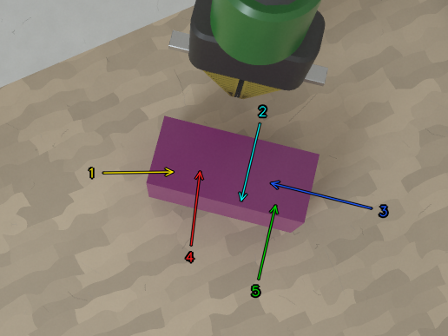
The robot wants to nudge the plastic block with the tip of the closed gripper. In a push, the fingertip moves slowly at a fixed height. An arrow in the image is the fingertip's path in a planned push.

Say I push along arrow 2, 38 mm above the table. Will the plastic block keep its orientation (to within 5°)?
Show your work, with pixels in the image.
The push goes from (259, 123) to (241, 200).
In the image, it goes mostly down.
The center of mass is at (230, 176). Projected to the push's height, it's at (231, 172).
The push's line passes right of the center of mass.
Pushing down, right of the center of mass, turns it clockwise.
Answer: No
